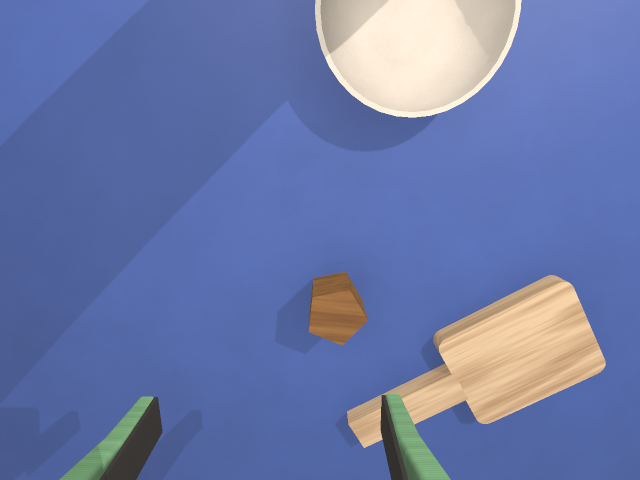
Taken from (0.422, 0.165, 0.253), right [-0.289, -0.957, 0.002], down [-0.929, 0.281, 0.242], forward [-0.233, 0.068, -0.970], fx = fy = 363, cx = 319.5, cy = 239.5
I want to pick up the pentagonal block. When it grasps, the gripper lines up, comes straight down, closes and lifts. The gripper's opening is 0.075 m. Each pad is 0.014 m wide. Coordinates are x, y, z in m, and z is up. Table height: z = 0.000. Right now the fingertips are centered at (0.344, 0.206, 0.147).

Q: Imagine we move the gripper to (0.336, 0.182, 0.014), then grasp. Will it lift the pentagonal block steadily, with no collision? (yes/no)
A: yes

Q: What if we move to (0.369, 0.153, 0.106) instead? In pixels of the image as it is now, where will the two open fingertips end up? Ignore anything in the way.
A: (294, 266) and (470, 264)

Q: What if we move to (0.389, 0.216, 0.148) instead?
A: (73, 304) and (314, 302)

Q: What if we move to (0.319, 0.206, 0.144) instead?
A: (190, 462) and (396, 460)
